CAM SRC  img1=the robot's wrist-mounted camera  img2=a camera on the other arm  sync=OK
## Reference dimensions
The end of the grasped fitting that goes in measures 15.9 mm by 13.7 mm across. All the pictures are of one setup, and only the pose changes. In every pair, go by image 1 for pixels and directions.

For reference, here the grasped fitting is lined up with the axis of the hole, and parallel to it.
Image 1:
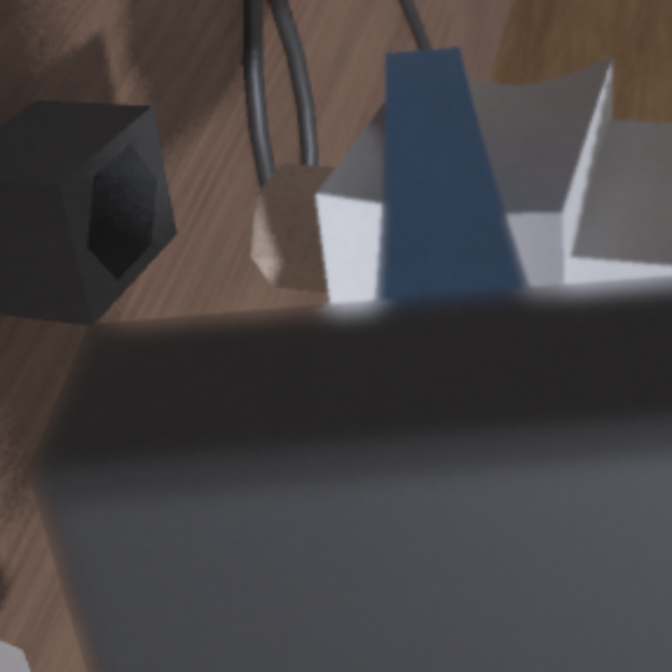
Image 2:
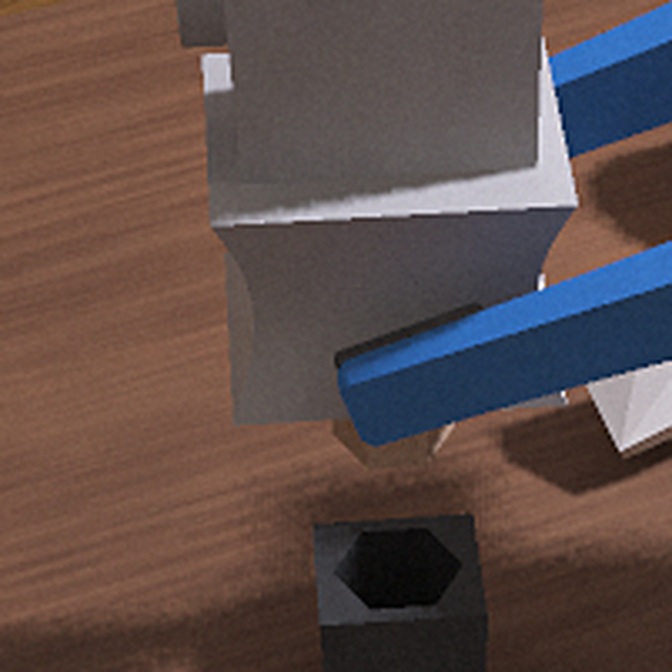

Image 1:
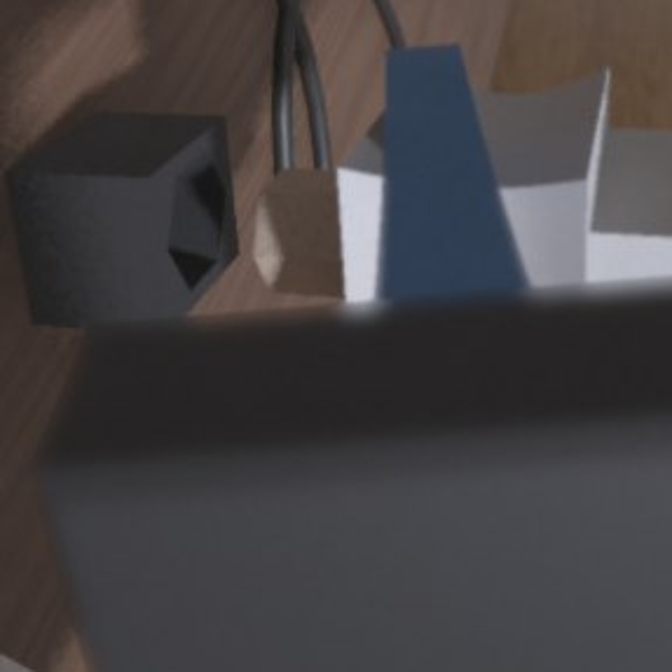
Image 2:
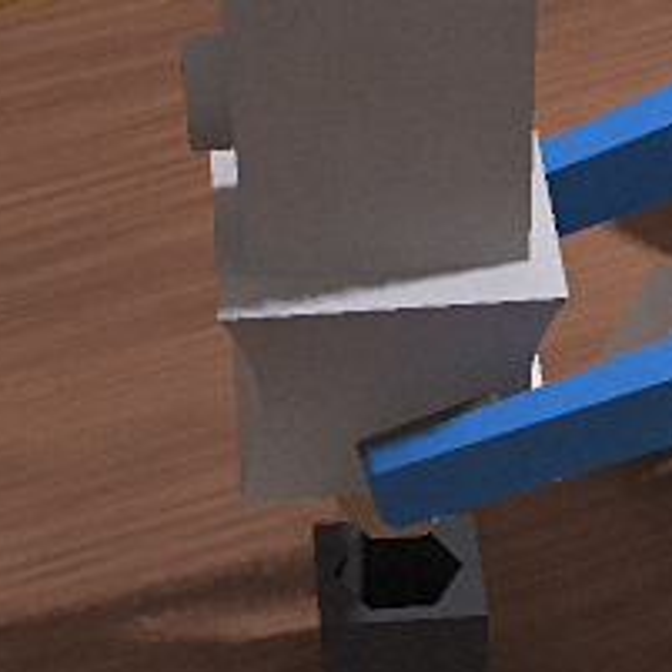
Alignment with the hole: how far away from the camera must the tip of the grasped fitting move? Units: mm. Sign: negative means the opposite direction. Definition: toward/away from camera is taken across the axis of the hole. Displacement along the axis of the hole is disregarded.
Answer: 0

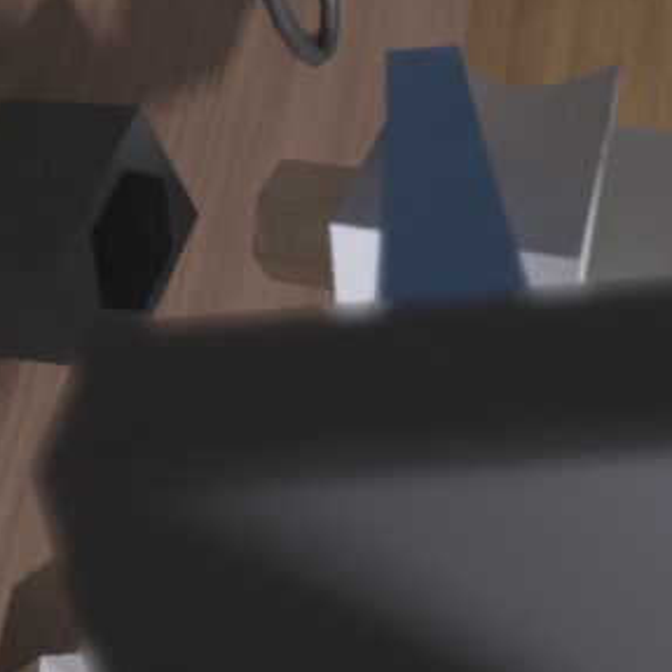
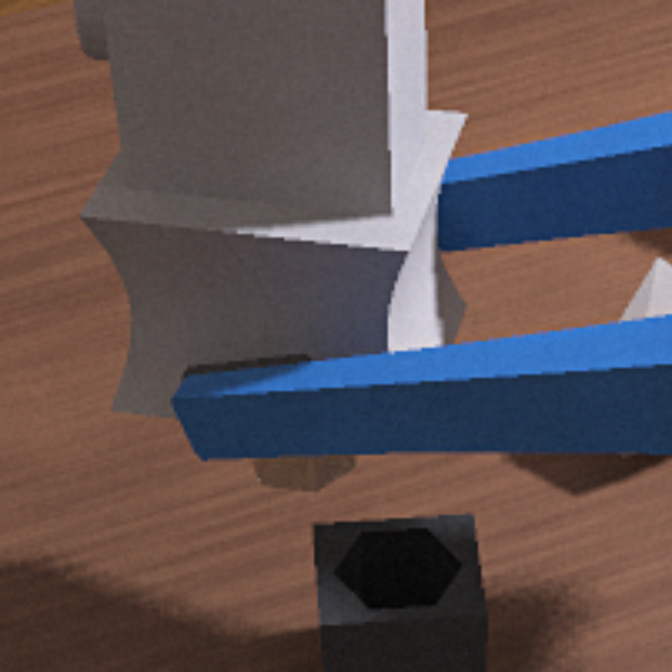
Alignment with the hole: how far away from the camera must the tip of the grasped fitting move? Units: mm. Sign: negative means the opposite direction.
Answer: -16
